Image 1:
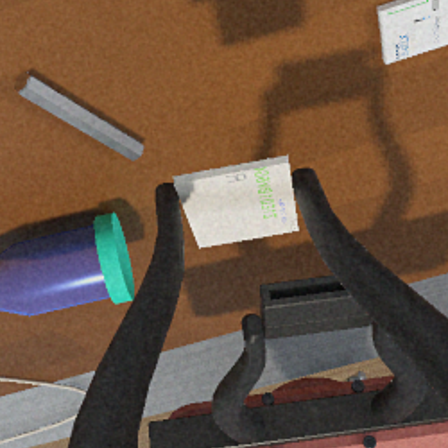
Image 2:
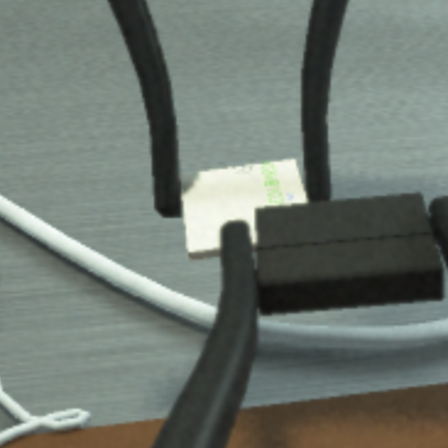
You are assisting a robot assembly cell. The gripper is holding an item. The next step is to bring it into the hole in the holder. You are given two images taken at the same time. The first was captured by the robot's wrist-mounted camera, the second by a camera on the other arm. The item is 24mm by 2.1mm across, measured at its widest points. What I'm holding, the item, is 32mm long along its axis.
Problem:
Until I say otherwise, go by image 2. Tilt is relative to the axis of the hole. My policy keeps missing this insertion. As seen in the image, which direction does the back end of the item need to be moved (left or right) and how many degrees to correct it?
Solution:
Right, 5 degrees

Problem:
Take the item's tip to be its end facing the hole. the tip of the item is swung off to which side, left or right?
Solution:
right

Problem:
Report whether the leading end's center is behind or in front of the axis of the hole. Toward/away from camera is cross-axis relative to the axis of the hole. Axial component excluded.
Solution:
behind

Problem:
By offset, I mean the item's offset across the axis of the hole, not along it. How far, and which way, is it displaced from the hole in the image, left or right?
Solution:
15.6 mm left

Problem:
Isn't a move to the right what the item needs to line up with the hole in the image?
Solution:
Yes
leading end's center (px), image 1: [248, 235]
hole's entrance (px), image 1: [319, 288]
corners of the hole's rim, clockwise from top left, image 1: [269, 290], [368, 277], [370, 286], [270, 299]
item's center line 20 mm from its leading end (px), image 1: [237, 196]
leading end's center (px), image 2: [253, 247]
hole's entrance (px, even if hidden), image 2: [339, 215]
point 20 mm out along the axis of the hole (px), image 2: [330, 162]
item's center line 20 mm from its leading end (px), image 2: [243, 197]
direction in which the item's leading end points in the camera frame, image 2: [0.11, 0.49, -0.87]
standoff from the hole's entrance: 10.9 mm
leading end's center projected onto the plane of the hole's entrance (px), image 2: [254, 279]
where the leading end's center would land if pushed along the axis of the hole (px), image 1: [249, 254]

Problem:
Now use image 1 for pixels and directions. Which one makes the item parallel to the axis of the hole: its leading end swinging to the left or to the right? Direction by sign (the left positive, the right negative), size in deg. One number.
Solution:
5
